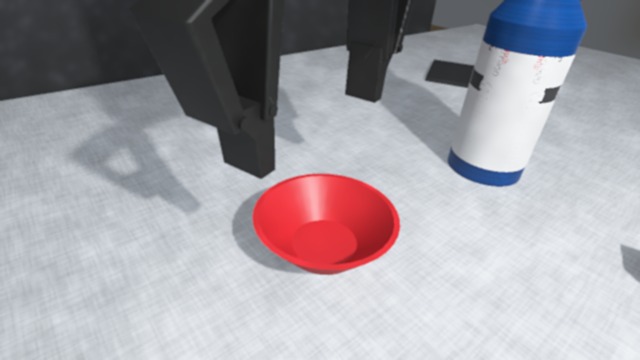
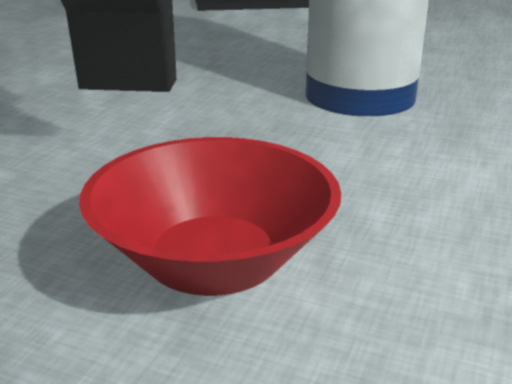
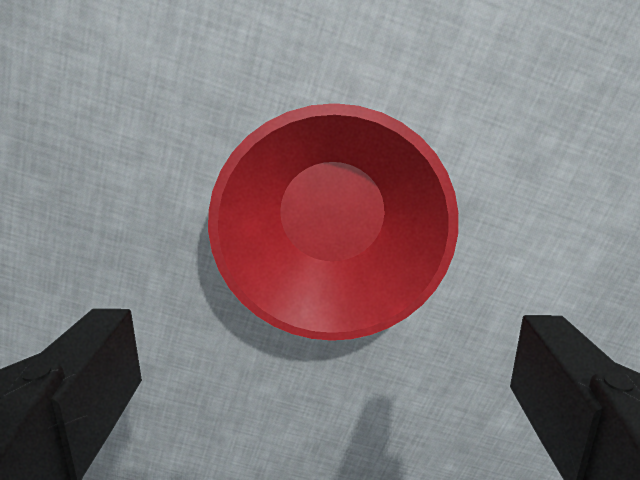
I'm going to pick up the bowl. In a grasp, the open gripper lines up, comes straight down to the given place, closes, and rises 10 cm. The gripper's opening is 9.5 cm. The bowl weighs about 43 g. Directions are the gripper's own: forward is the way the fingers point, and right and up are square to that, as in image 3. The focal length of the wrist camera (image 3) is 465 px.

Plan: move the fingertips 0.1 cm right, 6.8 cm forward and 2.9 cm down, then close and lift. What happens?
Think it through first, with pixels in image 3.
Open fingertips: (212, 312) and (444, 316)
Their height above the table: 1.3 cm
Way in: clear.
The fingers overlap it by 1.4 cm from their tips.
They meet a corner or a slope.
That's too steep for friction to hold.
Answer: It slips out as the fingers close.

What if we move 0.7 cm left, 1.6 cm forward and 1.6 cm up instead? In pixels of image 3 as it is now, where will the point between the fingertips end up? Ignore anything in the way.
(302, 265)

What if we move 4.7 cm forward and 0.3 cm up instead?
(326, 264)

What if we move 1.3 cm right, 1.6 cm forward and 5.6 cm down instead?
(363, 469)

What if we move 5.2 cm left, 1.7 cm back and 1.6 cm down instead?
(98, 449)

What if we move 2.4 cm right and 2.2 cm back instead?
(438, 412)

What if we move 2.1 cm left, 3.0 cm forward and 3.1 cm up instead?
(252, 197)

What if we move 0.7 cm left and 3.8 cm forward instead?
(304, 283)
